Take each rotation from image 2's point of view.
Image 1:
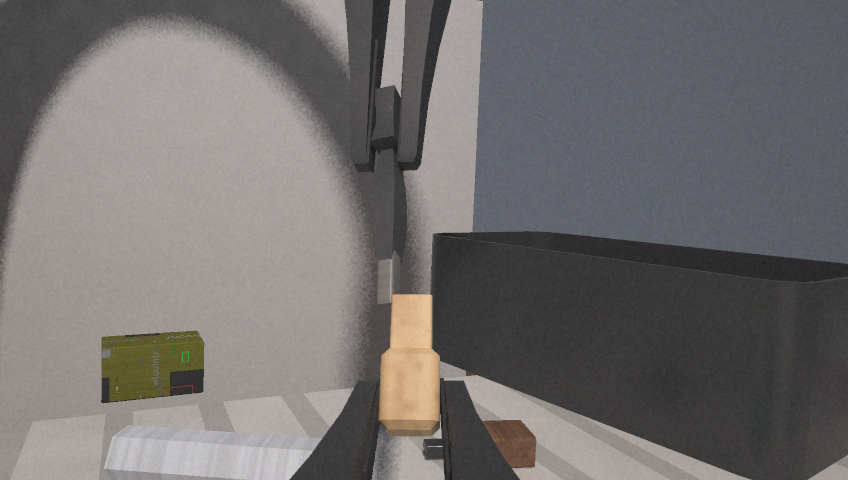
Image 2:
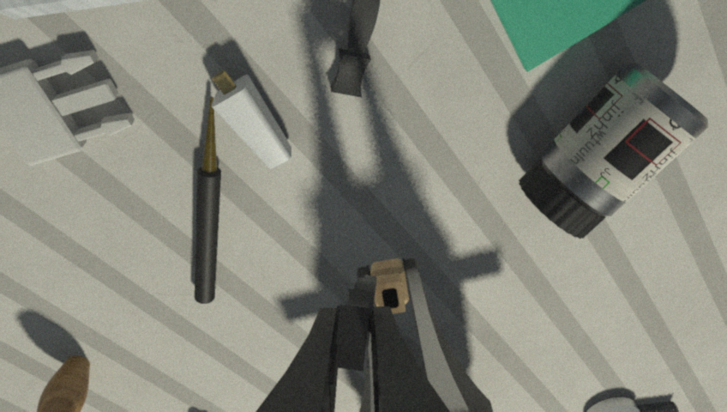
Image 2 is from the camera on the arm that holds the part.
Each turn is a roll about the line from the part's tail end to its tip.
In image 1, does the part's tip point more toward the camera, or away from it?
Toward
